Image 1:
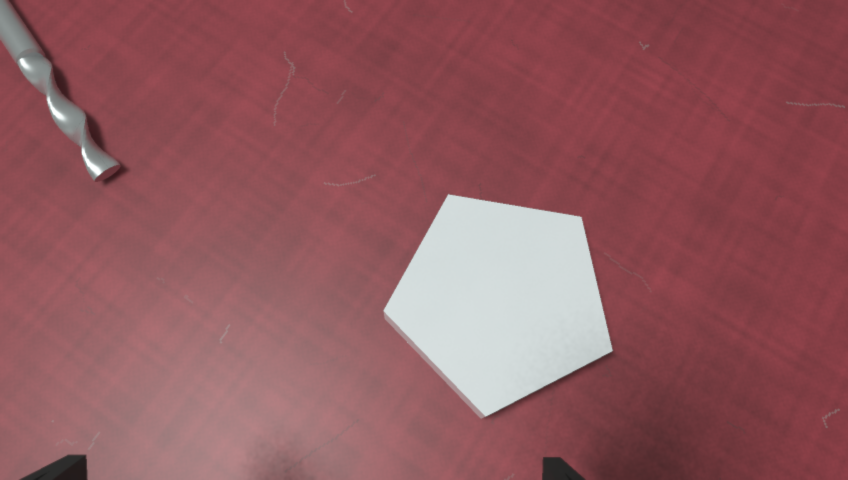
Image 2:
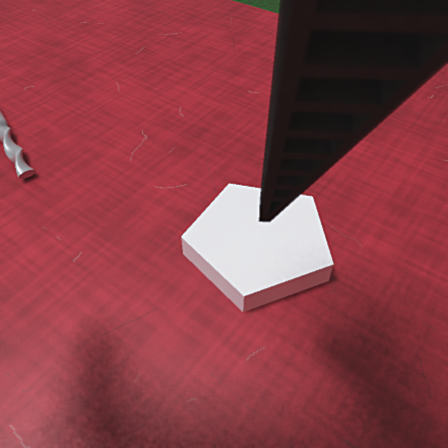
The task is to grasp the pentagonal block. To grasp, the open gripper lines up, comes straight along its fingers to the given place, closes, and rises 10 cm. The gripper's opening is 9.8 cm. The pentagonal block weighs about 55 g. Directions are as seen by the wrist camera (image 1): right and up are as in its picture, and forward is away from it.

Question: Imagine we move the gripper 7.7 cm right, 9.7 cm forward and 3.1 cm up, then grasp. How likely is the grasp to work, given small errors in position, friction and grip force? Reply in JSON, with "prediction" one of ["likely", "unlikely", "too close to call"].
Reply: {"prediction": "unlikely"}

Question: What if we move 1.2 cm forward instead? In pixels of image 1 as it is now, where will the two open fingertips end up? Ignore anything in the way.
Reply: (113, 454) and (533, 456)

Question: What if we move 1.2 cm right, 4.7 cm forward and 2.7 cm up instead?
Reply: (215, 320) and (554, 323)
